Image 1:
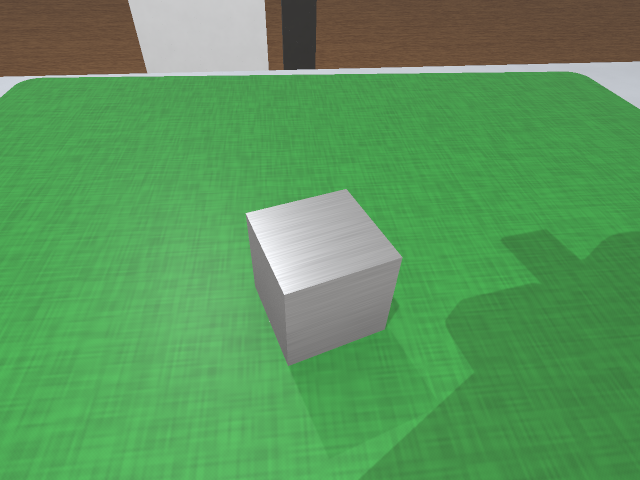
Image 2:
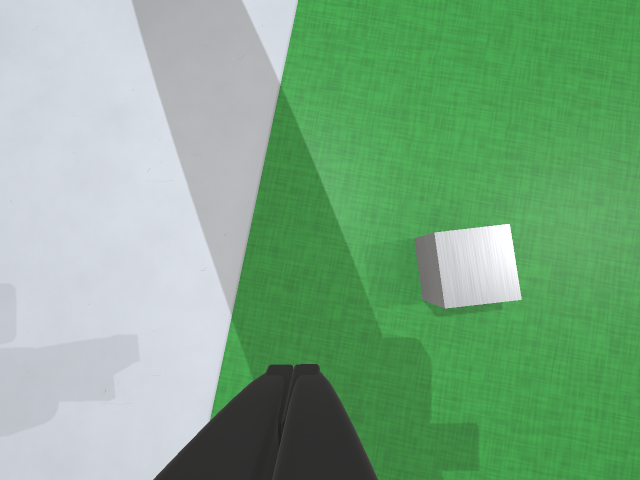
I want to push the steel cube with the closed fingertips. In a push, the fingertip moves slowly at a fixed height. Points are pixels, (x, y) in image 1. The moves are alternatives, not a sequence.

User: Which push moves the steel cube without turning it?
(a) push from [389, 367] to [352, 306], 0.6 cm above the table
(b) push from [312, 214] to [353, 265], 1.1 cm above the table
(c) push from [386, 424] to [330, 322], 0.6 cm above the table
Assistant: (c)
